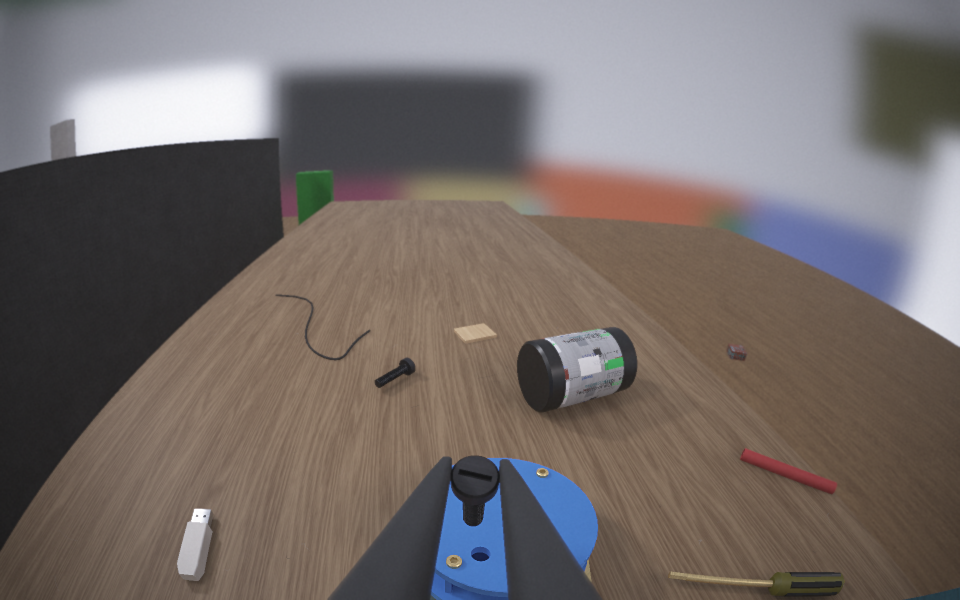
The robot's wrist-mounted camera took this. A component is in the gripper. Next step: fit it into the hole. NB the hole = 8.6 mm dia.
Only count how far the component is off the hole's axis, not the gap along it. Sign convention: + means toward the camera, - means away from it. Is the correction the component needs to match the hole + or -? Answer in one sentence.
The correction is -.
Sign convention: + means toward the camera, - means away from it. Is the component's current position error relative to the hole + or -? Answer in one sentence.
The error is +.
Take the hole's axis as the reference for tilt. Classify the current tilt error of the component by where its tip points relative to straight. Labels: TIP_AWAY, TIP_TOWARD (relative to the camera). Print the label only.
TIP_AWAY
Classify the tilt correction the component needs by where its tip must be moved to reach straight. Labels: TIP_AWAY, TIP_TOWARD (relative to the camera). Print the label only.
TIP_TOWARD
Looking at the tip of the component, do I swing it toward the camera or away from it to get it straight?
Toward
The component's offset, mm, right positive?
-4.3 mm
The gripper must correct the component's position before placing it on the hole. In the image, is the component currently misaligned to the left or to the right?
To the left
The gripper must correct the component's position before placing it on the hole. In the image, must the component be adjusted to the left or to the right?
To the right
